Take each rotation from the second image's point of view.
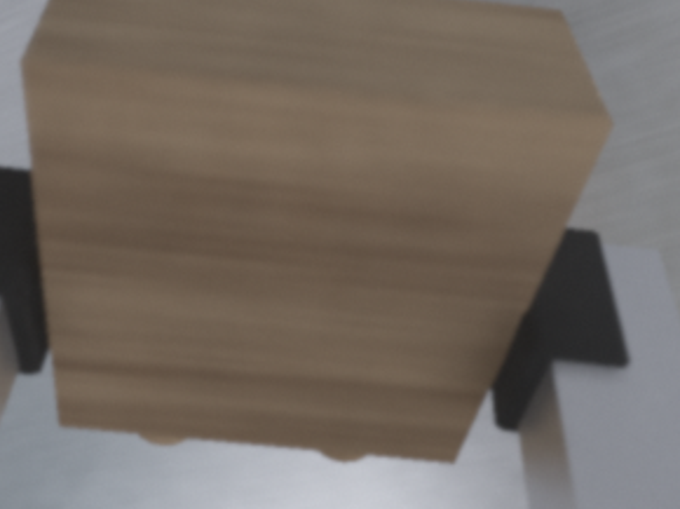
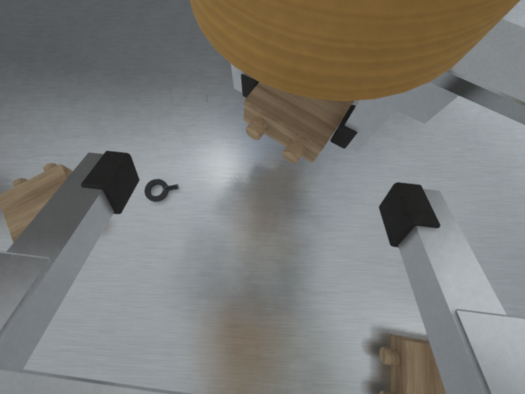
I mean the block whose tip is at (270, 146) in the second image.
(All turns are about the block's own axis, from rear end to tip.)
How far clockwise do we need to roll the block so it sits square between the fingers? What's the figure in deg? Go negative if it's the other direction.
-3
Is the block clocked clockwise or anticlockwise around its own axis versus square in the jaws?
clockwise
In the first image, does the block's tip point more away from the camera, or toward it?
away
